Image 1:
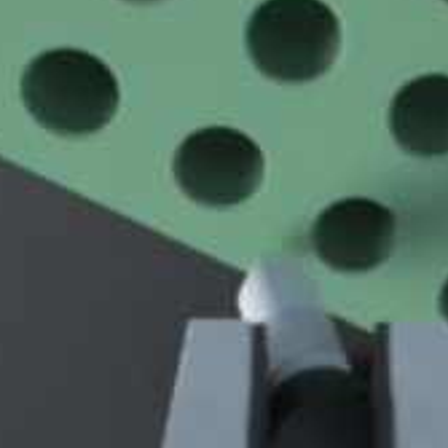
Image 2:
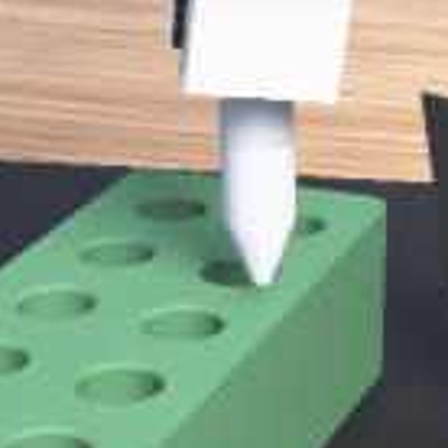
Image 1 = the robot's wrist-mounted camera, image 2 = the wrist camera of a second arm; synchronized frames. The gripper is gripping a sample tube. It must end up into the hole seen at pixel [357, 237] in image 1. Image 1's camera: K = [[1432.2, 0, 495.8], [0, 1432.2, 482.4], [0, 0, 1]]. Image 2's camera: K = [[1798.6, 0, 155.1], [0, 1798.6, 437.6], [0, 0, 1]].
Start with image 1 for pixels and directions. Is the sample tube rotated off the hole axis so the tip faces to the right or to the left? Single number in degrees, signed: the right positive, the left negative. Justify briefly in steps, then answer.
Tip at [267, 260]
30 mm back along its center line: [309, 385]
If it were straight, that would be at [261, 388]
The difference has a component of 47.7 px to the right
At about 8.22 px/mm, that's 47.7 / 8.22 = 5.8 mm
Its back end leans asin(5.8 / 30) = 11° that way, so its tip points to the left
Answer: -11
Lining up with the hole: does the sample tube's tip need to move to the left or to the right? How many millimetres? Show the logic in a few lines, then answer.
Tip at [267, 260], hole at [357, 237]
Gap along the axis ≈ 3.0 mm
Pushed straight in, it lands at [267, 248]
Its miss has a component of 89.9 px to the left
Scale that way ≈ 7.2 px/mm
Offset = 89.9 / 7.2 = 12.5 mm
Answer: Right, 12.5 mm
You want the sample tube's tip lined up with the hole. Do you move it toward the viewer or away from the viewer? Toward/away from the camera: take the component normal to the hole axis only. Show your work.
Image 1: tip at [267, 260], hole at [357, 237]
Image 2: tip at [261, 282], hole at [238, 269]
Let g be the gap along the axis, d the offset away from image 1's camera, and s the offset to the right in image 1
s ≈ -12.5 mm
In image 1 it looks 2.7 mm out along the axis: 0.5 g + 0.86 d + 0.05 s = 2.7
In image 2 it looks -2.0 mm out along the axis: 0.92 g + 0.04 d + 0.39 s = -2.0
Solving: g = 3.0 mm, d = 2.1 mm
Answer: Toward
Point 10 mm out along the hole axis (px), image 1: [359, 274]
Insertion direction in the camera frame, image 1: [-0.10, -0.64, 0.76]
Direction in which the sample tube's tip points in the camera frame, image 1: [-0.29, -0.63, 0.72]
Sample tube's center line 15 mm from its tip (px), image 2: [258, 181]
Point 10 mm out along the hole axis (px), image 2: [237, 208]
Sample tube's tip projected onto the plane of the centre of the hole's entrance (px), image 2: [261, 301]
